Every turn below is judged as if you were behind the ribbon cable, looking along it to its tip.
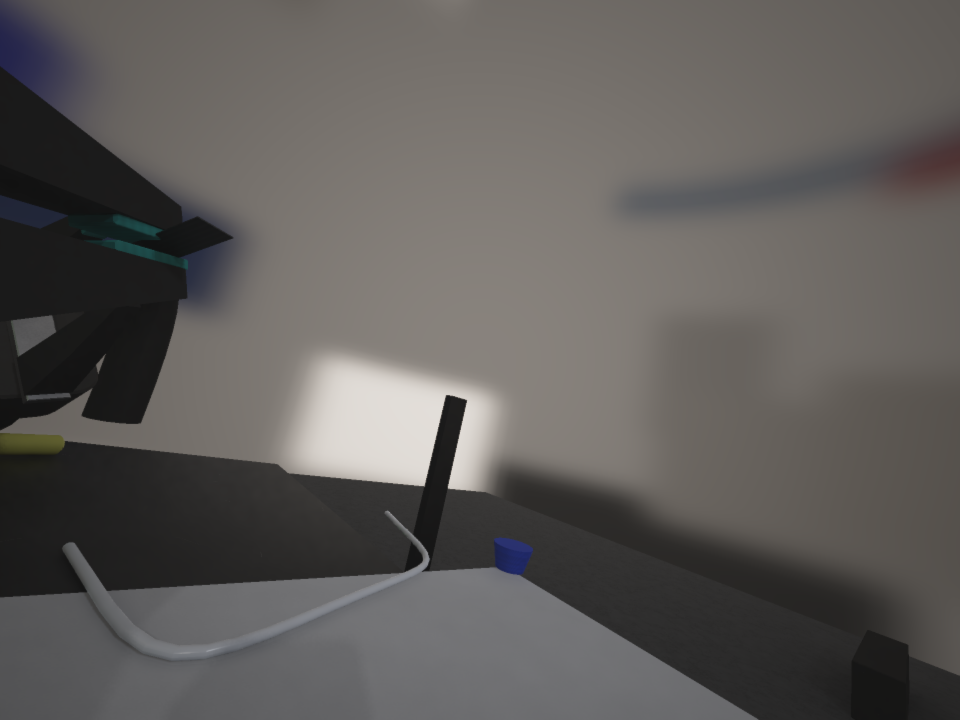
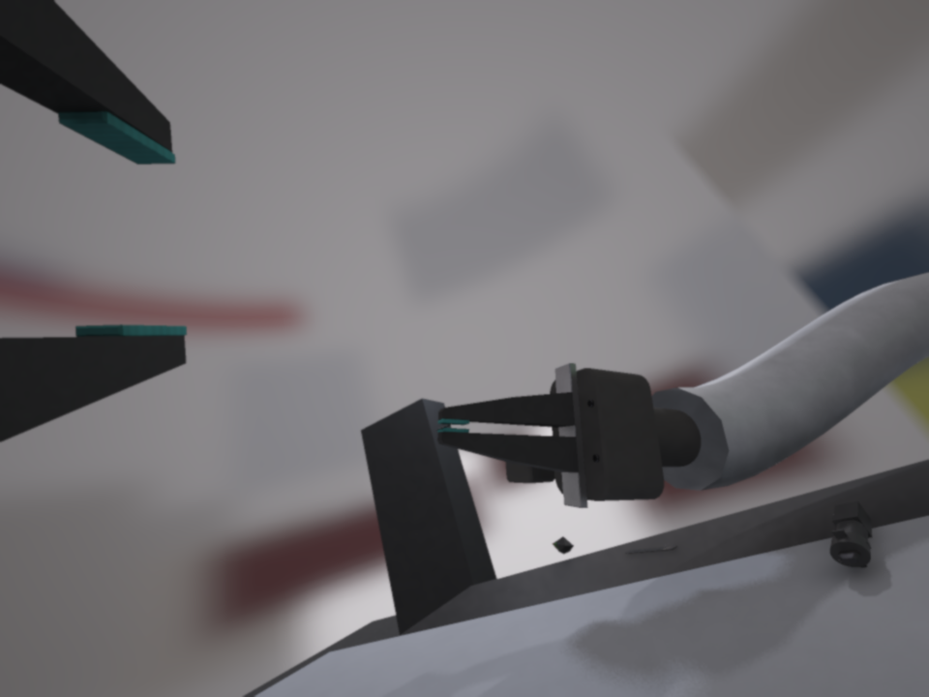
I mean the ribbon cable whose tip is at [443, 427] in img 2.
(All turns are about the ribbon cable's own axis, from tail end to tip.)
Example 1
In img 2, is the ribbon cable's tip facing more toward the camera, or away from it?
toward

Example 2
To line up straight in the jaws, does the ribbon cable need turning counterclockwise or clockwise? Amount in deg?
19° counterclockwise

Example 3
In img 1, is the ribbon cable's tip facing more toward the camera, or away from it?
away
